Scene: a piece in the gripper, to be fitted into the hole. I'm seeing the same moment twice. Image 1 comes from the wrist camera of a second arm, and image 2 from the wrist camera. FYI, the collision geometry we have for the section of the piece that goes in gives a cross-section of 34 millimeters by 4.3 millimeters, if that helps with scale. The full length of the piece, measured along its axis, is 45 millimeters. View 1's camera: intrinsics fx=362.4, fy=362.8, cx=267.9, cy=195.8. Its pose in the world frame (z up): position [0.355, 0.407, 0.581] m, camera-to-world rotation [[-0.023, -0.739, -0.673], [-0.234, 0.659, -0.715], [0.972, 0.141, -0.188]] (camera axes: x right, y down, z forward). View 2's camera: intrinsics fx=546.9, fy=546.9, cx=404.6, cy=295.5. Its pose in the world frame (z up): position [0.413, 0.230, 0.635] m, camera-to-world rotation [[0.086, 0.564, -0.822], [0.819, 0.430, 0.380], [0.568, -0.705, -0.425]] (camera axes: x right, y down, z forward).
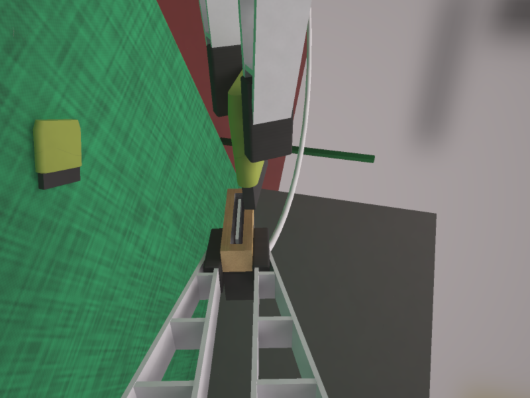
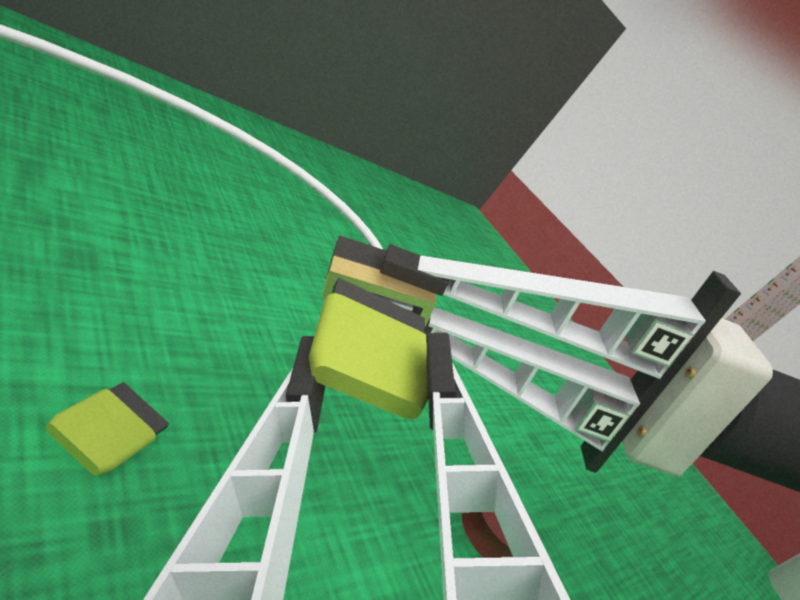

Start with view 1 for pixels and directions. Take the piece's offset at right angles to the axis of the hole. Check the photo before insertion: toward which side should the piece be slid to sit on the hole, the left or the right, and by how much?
The left, 8.8 mm

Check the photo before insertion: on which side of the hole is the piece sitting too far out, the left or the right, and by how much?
The right, 8.8 mm

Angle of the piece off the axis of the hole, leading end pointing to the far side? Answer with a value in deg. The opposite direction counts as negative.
-1

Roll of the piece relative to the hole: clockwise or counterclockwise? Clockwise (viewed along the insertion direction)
clockwise

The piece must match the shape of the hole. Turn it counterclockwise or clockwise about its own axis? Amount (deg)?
counterclockwise, 9 deg

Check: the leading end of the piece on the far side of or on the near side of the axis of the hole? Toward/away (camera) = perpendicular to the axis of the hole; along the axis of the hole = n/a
far side

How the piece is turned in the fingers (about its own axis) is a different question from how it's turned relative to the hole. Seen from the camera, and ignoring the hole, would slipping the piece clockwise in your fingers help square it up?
No

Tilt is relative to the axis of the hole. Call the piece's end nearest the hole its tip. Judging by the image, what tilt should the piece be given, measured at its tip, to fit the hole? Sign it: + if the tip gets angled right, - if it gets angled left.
-3°

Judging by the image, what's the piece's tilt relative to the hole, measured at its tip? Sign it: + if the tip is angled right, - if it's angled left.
3°
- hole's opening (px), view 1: [238, 216]
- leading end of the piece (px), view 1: [257, 185]
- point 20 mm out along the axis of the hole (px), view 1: [235, 178]
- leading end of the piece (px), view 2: [379, 302]
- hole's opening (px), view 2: [379, 300]
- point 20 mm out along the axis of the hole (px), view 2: [376, 330]
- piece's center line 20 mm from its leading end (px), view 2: [375, 337]
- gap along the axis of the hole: 15.2 mm
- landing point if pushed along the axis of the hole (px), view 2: [381, 280]
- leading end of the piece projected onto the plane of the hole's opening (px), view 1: [258, 213]

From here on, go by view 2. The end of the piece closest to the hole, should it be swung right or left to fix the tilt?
It should be swung left.

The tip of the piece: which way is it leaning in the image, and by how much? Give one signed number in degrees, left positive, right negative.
-2°

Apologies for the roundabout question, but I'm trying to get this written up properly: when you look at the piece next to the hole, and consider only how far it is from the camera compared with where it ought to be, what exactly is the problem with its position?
It's too close to the camera

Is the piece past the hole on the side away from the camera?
No
